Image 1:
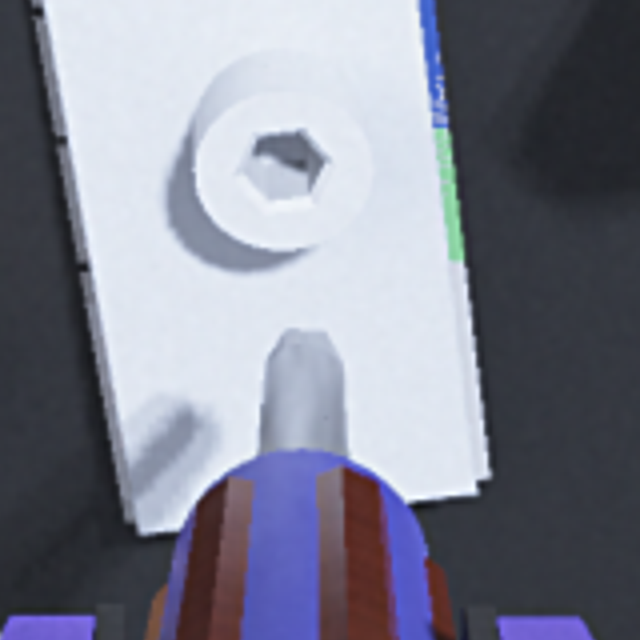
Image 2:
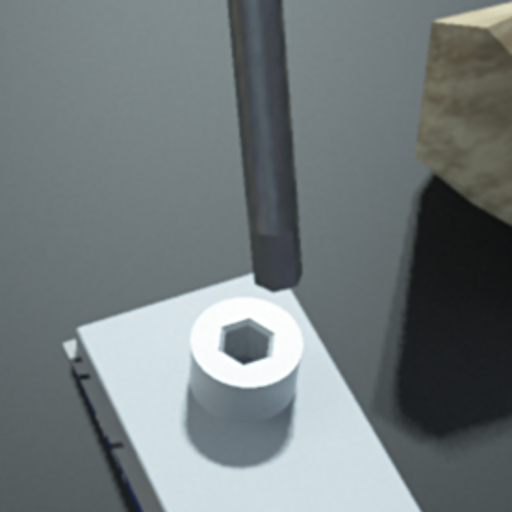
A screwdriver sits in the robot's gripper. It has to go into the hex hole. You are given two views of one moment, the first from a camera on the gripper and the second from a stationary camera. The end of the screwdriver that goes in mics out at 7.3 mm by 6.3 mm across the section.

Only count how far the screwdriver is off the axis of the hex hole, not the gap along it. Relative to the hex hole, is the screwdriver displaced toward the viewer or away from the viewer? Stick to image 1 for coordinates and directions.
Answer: Away from the viewer
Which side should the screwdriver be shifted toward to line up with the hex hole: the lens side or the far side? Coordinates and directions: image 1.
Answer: the lens side
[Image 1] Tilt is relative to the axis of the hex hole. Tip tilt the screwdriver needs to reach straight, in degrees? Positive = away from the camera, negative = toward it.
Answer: -20°
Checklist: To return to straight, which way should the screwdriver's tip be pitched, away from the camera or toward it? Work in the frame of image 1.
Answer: The tip should be pitched 20° toward the camera.
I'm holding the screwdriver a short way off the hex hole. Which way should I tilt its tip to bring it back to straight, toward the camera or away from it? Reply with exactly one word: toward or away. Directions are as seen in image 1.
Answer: toward
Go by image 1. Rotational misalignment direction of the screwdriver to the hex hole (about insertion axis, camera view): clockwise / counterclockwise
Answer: clockwise
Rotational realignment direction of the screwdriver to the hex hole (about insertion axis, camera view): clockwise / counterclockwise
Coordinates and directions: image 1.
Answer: counterclockwise
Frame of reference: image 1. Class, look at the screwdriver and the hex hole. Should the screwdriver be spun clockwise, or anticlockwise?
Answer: anticlockwise
